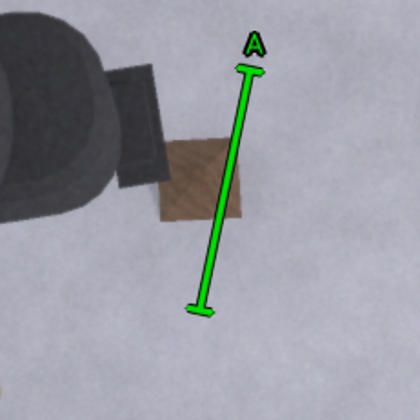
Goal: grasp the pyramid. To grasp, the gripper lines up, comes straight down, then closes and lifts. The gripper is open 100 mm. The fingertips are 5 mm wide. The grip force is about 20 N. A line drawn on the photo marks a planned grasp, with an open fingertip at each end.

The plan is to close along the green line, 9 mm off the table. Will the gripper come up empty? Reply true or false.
true
